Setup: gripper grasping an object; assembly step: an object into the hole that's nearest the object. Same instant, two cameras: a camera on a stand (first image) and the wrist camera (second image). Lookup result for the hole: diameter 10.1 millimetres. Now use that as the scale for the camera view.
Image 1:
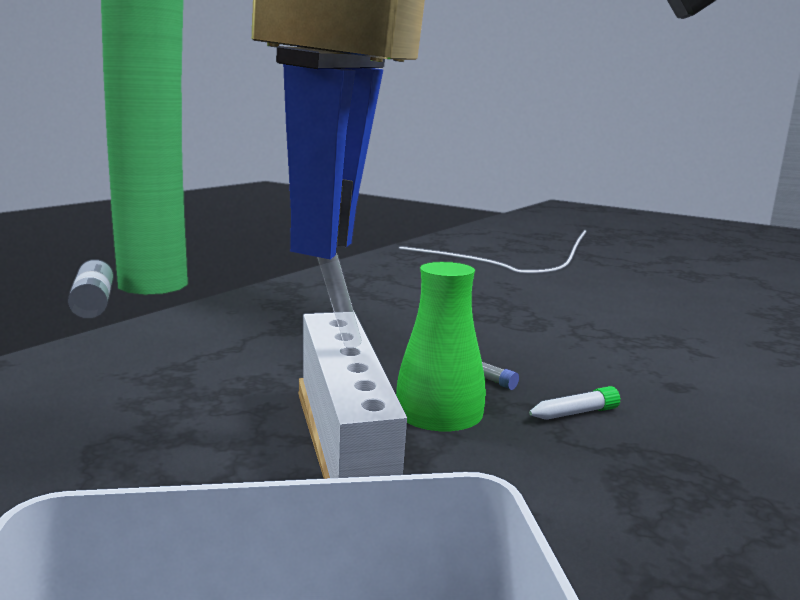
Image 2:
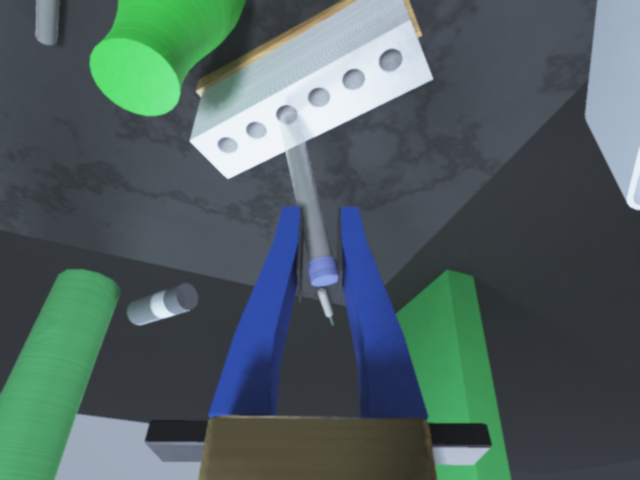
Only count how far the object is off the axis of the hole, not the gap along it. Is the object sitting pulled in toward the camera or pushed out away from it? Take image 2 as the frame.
Pulled in toward the camera, 1.8 mm.
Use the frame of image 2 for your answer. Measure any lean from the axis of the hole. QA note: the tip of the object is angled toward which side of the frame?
Left
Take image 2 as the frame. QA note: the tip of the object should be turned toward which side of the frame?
Right
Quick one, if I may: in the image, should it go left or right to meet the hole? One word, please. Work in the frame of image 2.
left
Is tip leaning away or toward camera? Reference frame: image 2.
toward
